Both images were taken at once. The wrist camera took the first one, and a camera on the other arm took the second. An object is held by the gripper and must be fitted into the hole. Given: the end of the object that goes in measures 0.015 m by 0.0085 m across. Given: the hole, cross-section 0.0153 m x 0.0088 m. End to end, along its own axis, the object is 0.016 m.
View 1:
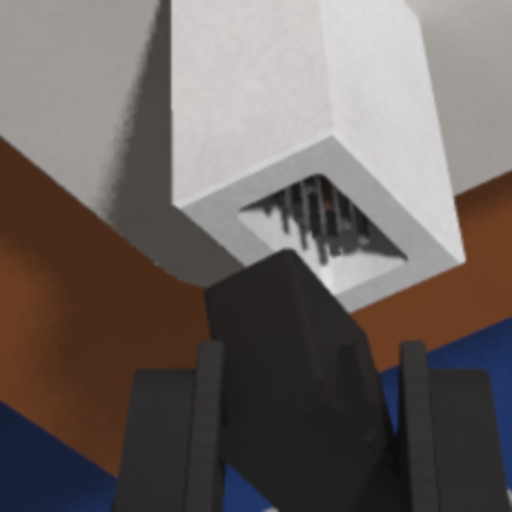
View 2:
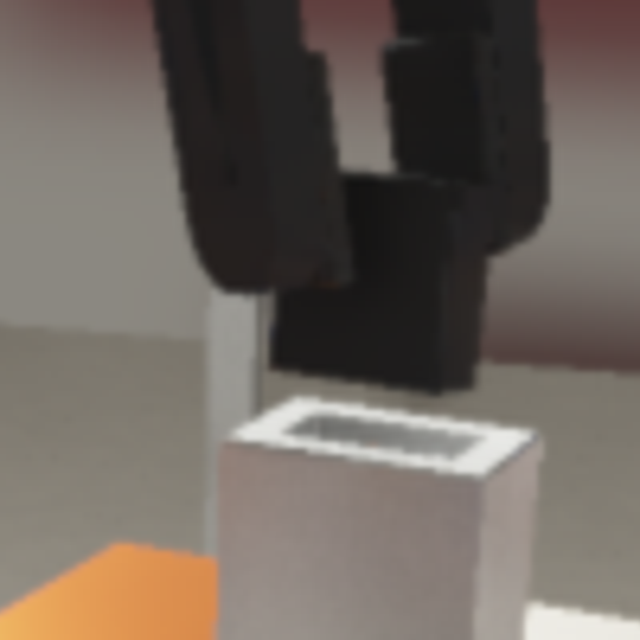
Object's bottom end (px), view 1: (286,312)
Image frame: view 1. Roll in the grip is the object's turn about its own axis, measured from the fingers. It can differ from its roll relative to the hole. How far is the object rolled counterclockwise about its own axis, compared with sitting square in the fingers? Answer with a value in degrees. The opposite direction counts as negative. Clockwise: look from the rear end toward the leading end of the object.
27
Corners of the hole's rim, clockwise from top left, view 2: (277,434), (316,410), (488,436), (455,460)
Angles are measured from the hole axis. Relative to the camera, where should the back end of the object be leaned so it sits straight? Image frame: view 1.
Away from the camera
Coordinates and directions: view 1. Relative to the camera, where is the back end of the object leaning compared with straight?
Toward the camera
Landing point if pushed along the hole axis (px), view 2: (368,447)
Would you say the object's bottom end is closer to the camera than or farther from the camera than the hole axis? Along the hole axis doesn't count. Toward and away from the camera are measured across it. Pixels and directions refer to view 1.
Farther
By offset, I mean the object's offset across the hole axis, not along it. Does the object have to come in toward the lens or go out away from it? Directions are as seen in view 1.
in
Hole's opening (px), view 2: (383,435)
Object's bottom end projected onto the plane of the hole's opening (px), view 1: (282,258)
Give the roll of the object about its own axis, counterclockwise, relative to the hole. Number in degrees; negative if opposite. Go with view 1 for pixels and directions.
-5
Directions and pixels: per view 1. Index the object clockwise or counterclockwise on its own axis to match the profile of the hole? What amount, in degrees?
Counterclockwise, 5 degrees
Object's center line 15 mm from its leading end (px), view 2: (389,183)
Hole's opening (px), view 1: (324,237)
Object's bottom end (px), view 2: (371,380)
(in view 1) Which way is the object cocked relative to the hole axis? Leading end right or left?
Left
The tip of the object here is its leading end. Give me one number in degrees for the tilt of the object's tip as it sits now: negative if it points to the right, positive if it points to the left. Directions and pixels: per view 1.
+7°
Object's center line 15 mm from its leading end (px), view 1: (321,472)
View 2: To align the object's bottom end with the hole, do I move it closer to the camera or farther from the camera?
Farther
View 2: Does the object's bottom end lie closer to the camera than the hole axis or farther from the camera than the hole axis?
Closer
